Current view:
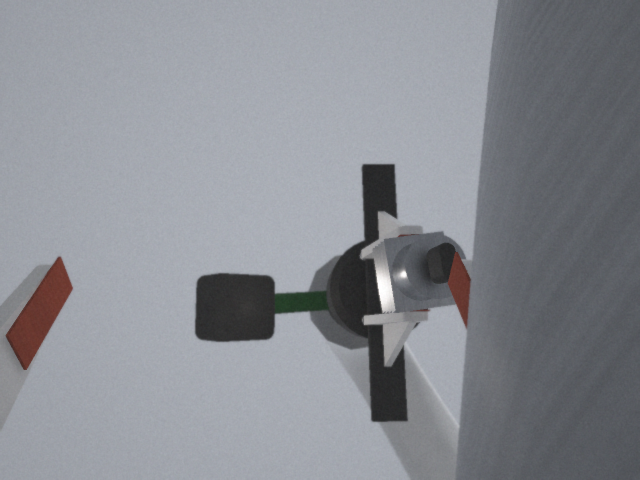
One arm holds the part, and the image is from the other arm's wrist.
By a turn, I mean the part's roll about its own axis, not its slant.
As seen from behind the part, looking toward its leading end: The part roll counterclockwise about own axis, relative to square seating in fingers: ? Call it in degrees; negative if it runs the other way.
-7
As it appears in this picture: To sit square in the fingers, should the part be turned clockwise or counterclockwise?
Clockwise
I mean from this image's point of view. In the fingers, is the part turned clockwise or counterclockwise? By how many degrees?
Counterclockwise, 7 degrees
